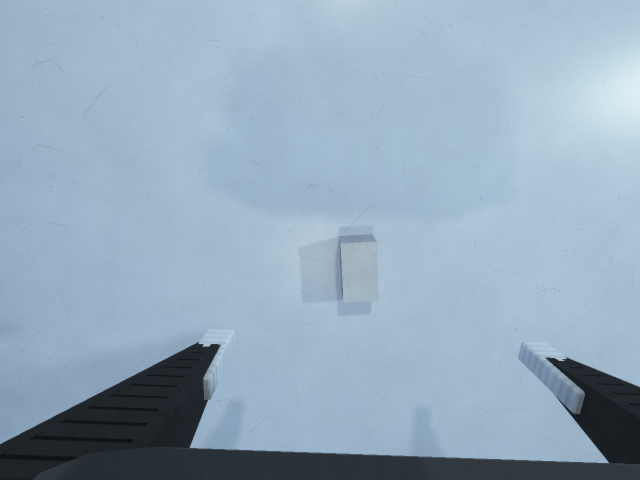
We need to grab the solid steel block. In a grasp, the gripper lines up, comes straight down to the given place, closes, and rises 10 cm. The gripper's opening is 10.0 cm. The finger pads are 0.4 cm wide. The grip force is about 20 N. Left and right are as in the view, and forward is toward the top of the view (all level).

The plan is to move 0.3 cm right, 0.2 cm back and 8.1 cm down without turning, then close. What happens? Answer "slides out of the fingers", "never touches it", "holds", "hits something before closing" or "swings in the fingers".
never touches it

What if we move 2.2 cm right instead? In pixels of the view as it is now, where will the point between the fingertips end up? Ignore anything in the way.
(441, 344)

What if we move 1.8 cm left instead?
(326, 344)

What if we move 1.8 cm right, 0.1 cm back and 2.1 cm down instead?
(412, 320)

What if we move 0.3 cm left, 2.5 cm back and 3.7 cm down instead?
(356, 348)
